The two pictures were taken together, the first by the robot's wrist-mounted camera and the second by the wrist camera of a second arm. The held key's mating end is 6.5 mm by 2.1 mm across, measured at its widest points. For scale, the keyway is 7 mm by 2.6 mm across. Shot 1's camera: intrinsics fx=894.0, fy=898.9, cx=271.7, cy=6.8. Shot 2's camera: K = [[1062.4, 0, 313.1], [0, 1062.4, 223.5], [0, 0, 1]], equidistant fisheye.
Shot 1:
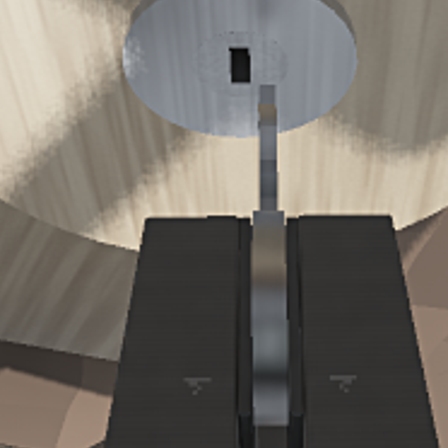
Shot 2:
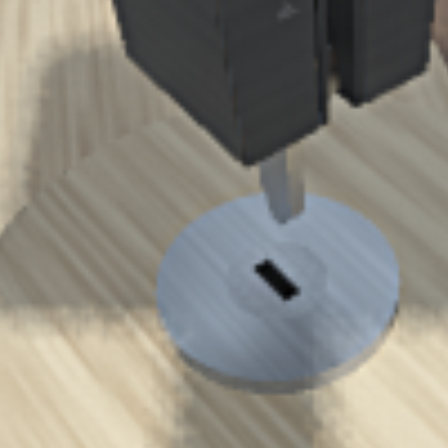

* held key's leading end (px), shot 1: (267, 90)
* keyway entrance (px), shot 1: (240, 65)
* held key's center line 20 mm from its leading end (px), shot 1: (268, 236)
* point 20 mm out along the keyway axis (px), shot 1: (237, 197)
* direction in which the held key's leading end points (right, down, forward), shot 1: [-0.01, -0.70, 0.72]
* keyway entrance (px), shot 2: (277, 279)
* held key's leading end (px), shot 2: (283, 217)
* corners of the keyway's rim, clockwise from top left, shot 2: (252, 267), (268, 257), (302, 291), (285, 302)
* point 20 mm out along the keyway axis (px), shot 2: (266, 162)
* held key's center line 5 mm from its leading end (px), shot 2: (280, 188)
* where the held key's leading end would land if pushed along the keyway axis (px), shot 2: (285, 253)
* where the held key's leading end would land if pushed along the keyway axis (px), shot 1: (266, 50)
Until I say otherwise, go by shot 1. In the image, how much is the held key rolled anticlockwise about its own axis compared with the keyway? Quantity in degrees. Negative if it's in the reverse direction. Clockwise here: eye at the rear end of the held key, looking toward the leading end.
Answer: 0.0
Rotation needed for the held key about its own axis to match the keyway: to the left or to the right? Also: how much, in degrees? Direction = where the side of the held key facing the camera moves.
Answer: 0.0 deg
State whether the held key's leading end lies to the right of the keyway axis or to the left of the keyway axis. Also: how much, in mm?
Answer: 3.4 mm right
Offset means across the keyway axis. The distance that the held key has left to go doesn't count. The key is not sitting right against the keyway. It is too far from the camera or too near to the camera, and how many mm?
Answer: Too near to the camera, by 2.8 mm.
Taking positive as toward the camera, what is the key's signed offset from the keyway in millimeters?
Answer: +2.8 mm
